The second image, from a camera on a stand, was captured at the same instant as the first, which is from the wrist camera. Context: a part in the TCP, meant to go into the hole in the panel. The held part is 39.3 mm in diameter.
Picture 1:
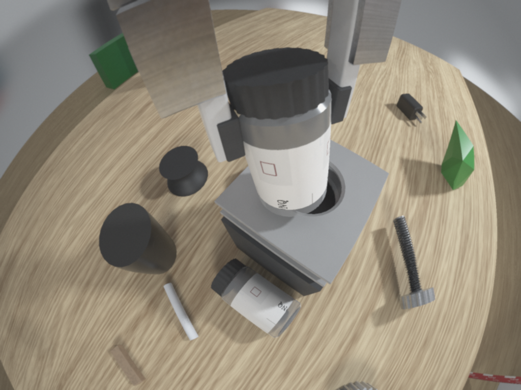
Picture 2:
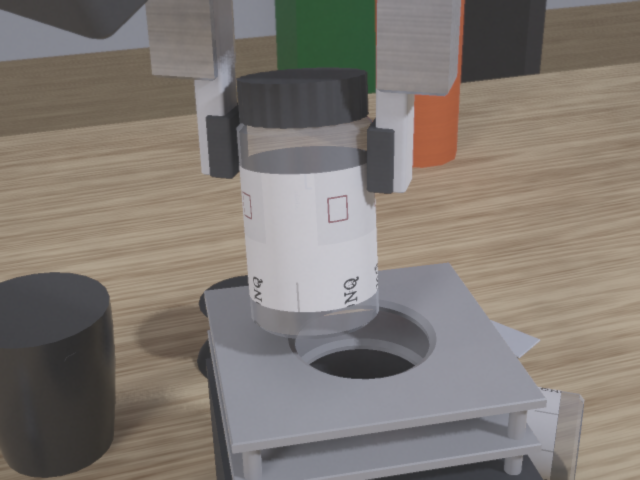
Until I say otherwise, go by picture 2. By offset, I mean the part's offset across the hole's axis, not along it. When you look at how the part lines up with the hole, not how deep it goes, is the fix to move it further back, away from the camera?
No
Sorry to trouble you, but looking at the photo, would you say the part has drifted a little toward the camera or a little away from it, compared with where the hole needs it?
away
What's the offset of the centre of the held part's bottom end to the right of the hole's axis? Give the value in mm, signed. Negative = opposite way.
-14.3
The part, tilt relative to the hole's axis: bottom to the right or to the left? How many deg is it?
2° right
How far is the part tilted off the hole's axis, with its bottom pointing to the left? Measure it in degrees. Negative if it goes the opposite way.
-2
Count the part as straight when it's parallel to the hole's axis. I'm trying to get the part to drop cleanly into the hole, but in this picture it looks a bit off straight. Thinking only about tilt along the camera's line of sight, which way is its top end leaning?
Away from the camera
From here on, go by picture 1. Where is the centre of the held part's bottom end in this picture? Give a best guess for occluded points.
(292, 188)
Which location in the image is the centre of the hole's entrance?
(310, 182)
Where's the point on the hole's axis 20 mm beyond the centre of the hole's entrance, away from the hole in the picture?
(315, 163)
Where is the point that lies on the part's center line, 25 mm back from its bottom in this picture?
(288, 158)
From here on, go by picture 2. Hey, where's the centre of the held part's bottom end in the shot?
(315, 316)
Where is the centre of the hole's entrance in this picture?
(362, 335)
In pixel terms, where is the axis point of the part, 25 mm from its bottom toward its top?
(311, 238)
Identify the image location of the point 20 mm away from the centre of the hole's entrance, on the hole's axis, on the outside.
(362, 279)
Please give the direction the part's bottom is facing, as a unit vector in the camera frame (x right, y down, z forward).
[0.05, 0.96, 0.29]
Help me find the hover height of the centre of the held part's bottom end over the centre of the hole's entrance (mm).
6.0
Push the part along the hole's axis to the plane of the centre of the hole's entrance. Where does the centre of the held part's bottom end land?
(315, 332)
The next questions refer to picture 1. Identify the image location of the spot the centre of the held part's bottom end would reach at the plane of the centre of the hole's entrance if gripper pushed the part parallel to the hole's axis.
(291, 193)
